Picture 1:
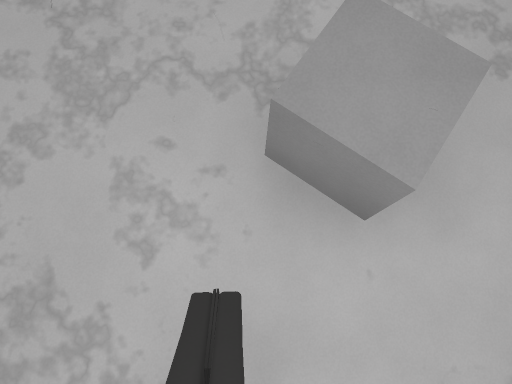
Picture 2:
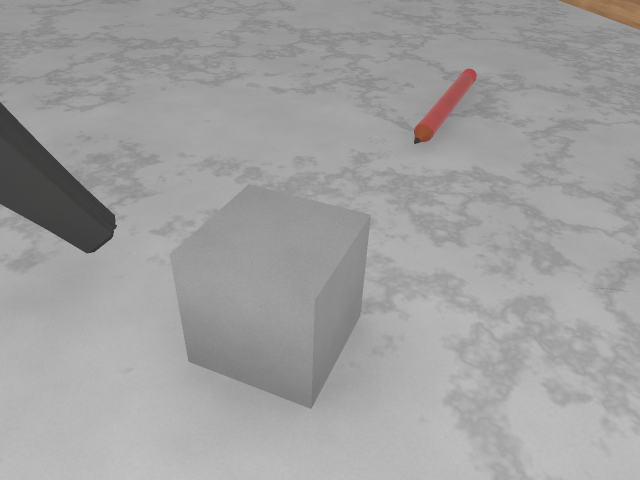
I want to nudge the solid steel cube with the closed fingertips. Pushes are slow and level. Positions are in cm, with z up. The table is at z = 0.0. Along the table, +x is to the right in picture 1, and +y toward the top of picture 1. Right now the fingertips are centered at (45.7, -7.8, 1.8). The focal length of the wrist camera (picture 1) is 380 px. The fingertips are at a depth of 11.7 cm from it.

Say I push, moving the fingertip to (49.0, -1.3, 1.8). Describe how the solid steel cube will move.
It slides, and turns clockwise by about 25° (seen from above).

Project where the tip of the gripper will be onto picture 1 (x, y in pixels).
(315, 112)

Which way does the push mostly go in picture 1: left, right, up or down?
up
